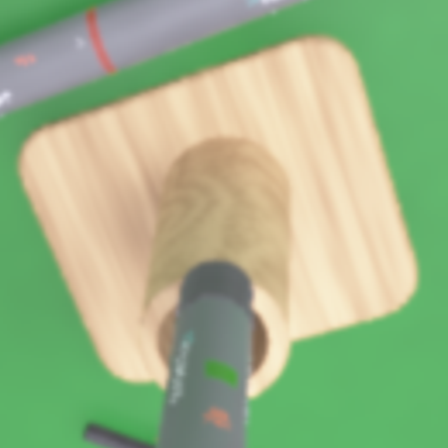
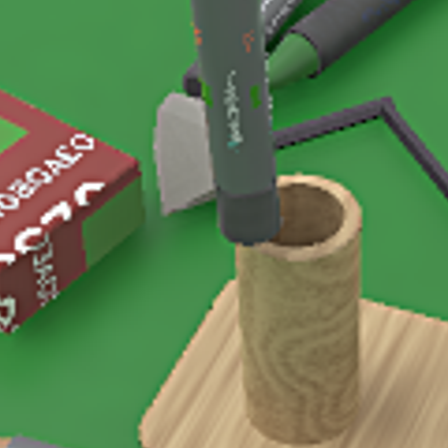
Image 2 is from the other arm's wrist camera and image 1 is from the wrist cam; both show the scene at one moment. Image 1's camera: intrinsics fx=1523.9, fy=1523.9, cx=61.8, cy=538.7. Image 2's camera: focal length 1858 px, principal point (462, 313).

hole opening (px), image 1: (212, 342)
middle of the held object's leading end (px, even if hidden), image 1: (217, 290)
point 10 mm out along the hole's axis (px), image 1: (209, 379)
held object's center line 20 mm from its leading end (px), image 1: (210, 359)
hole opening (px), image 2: (297, 214)
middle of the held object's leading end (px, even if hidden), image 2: (250, 227)
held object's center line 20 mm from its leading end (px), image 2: (240, 138)
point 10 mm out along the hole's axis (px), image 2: (296, 170)
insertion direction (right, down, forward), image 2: [-0.04, 0.70, 0.71]
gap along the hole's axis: 4 mm
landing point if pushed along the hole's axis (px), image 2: (251, 245)
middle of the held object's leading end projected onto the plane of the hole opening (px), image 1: (218, 276)
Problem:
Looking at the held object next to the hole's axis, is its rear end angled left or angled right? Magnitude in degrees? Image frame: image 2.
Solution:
2 deg left
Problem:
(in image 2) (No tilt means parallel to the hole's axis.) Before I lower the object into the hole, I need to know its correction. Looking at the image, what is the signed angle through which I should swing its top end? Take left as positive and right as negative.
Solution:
-2°
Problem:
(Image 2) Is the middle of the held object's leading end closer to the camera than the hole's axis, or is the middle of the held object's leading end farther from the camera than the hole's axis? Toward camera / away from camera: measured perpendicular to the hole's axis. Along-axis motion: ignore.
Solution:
closer
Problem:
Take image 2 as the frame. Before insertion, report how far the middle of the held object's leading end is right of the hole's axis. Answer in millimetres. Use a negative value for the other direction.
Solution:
-8
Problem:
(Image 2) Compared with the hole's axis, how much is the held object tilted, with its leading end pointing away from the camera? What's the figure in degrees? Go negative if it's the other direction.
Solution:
3
